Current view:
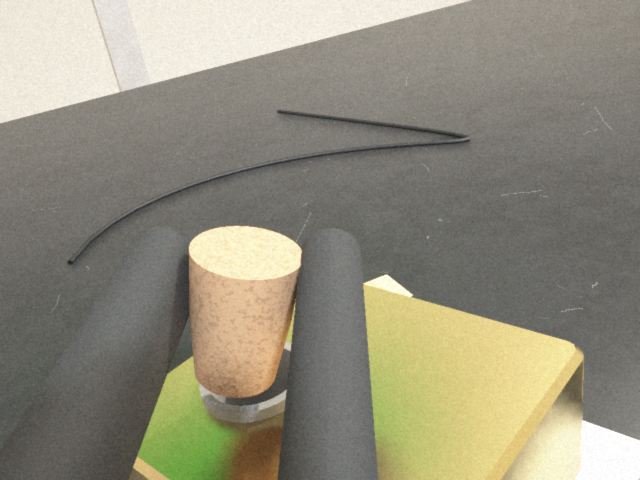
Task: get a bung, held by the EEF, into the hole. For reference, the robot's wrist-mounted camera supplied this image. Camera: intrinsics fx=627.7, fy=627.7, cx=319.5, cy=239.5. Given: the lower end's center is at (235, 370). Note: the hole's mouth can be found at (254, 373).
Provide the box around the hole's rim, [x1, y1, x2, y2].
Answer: [208, 345, 299, 405]

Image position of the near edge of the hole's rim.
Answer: (262, 402)

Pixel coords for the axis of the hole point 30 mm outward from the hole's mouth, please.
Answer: (225, 267)

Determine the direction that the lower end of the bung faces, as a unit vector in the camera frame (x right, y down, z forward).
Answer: [-0.13, 0.89, 0.44]

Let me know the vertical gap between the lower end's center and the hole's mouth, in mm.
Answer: 8 mm

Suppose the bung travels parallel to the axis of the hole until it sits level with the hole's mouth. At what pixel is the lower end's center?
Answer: (243, 398)

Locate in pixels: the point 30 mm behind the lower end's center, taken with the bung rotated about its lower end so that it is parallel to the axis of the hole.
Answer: (202, 254)

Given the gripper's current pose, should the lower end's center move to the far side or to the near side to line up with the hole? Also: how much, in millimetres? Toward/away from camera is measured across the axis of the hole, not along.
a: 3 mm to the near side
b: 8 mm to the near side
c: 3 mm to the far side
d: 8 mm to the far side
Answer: d

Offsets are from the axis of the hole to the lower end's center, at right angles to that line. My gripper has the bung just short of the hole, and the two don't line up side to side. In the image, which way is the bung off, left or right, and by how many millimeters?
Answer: Left, 4 mm

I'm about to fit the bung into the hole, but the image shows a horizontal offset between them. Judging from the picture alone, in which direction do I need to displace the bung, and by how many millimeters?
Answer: Right, 4 mm.

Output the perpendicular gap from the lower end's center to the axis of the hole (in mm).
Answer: 9 mm

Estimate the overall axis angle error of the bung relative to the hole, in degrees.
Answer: 17°
